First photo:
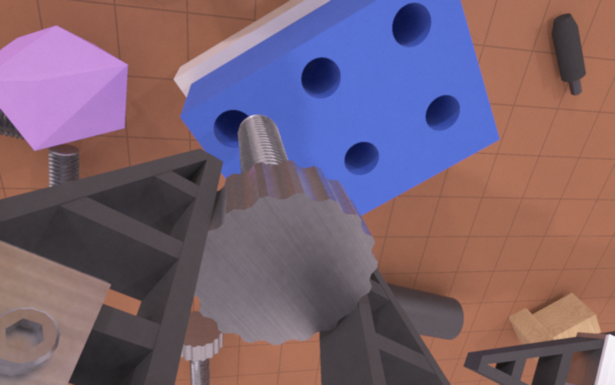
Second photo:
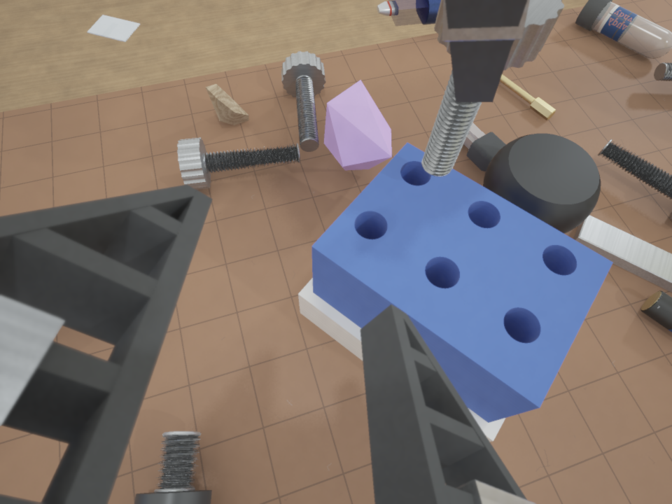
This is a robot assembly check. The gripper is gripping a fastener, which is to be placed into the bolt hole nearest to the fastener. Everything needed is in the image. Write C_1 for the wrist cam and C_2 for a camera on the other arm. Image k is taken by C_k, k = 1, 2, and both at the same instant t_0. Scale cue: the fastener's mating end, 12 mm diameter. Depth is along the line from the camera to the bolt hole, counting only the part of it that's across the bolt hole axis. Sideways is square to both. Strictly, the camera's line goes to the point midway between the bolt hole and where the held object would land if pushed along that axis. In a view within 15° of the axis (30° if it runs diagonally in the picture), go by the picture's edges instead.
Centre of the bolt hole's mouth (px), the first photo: (234, 129)
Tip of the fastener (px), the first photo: (258, 133)
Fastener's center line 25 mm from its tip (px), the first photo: (265, 167)
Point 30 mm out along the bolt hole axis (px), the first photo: (235, 167)
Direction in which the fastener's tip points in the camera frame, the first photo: [-0.18, -0.46, 0.87]
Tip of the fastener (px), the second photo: (436, 165)
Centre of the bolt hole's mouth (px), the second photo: (415, 173)
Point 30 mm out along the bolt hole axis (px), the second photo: (433, 119)
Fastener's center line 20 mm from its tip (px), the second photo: (451, 127)
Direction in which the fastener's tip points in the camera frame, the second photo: [-0.04, 0.46, 0.89]
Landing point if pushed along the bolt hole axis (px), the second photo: (429, 184)
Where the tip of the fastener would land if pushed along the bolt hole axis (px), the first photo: (255, 120)
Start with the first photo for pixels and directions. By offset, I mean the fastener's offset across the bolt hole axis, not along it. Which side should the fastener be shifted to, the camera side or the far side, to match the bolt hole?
The far side, 2.1 mm.
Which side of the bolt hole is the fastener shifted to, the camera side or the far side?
The camera side, 2.1 mm.
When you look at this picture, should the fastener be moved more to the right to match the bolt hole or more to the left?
left
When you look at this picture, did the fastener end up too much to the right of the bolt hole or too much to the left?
right
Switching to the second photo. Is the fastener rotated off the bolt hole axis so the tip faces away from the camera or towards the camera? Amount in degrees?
0.0°
